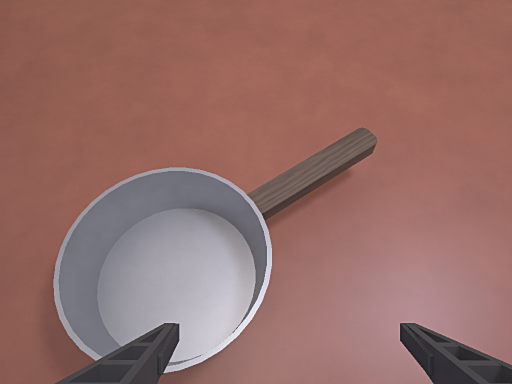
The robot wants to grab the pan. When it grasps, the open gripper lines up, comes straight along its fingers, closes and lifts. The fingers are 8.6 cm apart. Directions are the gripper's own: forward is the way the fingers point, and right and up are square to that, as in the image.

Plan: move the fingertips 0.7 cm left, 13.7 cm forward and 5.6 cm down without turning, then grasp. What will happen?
A finger hits the pan on the way in.

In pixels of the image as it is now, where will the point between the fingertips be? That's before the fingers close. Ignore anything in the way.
(267, 326)
